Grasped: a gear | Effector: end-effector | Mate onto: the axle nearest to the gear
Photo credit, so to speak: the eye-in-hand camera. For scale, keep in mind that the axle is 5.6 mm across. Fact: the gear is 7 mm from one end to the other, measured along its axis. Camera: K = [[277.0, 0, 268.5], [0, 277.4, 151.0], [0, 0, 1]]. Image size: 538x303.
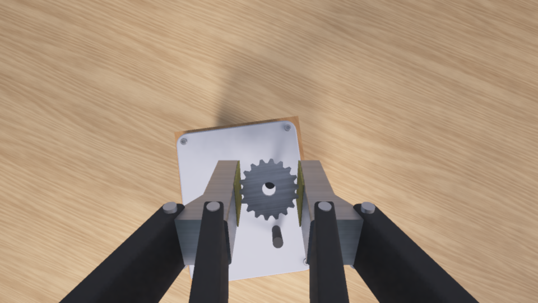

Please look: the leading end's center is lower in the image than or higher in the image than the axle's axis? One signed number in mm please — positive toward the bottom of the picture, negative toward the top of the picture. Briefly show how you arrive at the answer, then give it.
Leading end at (268, 188), axle at (270, 183)
Gap along the axis ≈ 11.4 mm
Pushed straight on, it lands at (268, 187)
Its miss has a component of 3.8 px toward the bottom of the picture
Scale that way ≈ 1.93 px/mm
Offset = 3.8 / 1.93 = 2.0 mm
Final answer: 2.0
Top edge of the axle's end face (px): (270, 178)
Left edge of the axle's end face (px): (264, 183)
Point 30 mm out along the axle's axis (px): (270, 185)
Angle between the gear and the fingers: 35°
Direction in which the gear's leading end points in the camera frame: [0.00, 0.09, 1.00]
